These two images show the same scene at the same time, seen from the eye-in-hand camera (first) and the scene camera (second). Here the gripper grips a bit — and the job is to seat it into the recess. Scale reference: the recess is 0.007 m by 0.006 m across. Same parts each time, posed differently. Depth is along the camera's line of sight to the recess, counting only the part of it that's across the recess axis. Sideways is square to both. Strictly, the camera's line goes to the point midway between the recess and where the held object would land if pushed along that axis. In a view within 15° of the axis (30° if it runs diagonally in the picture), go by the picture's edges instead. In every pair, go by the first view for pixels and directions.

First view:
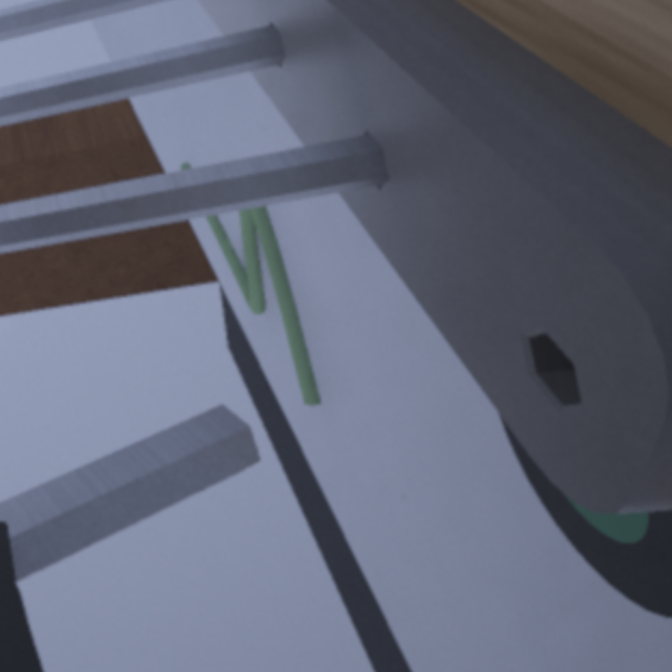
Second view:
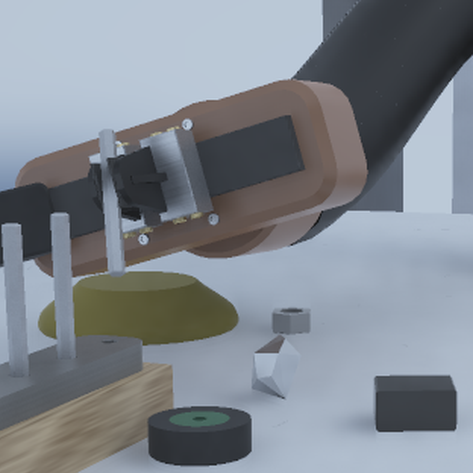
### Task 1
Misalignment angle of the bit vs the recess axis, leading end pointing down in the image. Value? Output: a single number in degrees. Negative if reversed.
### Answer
-13
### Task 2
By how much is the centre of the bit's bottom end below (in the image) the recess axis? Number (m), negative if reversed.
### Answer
+0.0025
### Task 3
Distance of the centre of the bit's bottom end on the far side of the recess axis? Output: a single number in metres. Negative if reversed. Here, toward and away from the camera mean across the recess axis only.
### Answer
+0.0039
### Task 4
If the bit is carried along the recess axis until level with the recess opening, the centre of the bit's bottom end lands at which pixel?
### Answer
(541, 401)

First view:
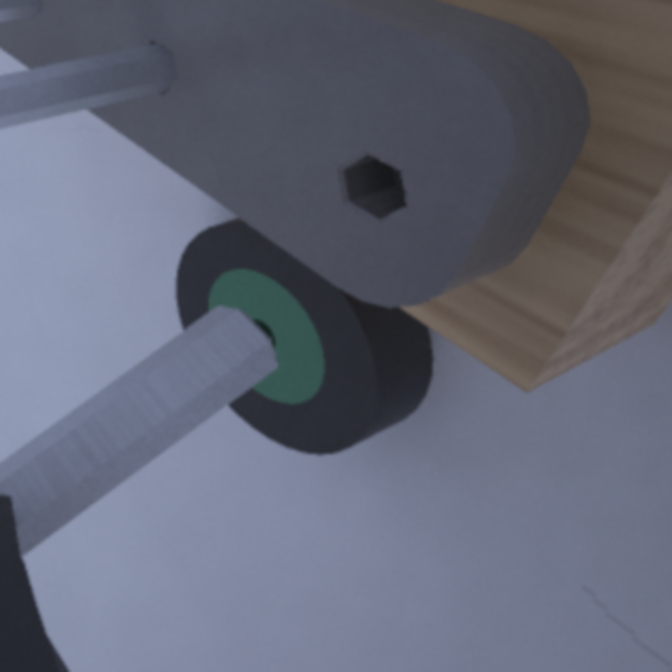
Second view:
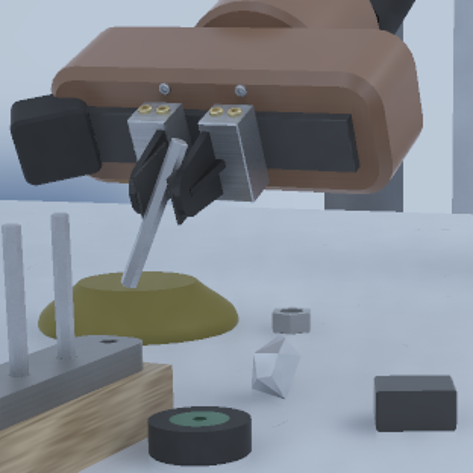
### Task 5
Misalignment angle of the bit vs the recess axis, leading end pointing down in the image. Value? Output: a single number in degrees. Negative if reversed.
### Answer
-14
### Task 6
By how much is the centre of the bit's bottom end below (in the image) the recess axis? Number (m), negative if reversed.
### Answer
+0.0084
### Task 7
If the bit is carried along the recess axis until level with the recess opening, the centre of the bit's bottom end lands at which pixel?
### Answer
(411, 268)

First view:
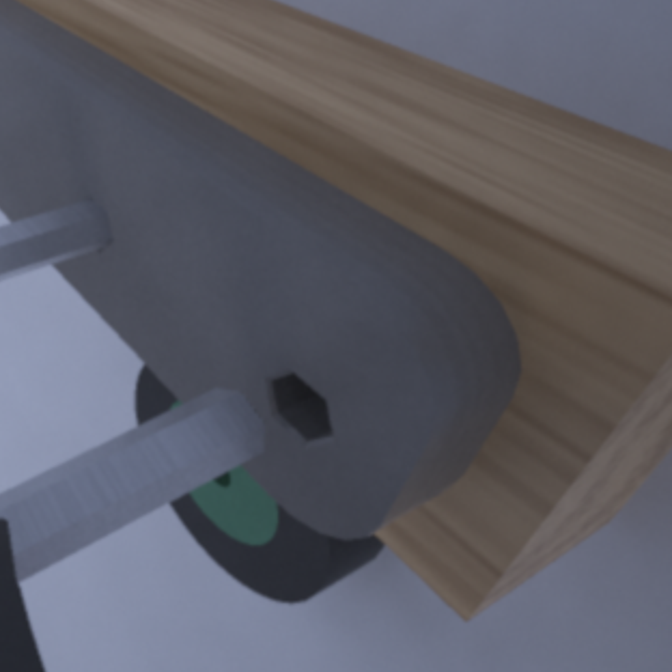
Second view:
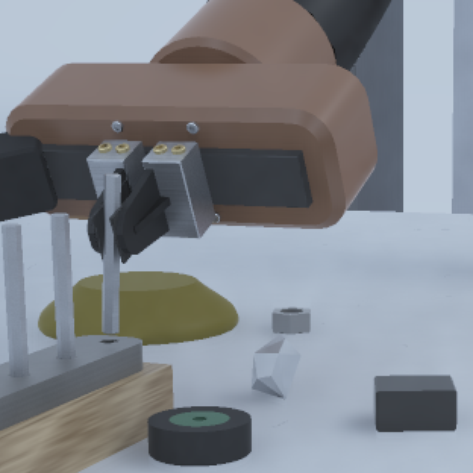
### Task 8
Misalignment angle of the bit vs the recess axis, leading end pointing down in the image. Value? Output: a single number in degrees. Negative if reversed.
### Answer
-1
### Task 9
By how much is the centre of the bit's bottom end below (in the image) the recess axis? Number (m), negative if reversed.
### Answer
-0.0013
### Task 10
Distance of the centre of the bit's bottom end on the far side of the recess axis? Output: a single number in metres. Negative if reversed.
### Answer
+0.0028
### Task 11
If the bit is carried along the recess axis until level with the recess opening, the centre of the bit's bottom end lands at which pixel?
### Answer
(272, 403)
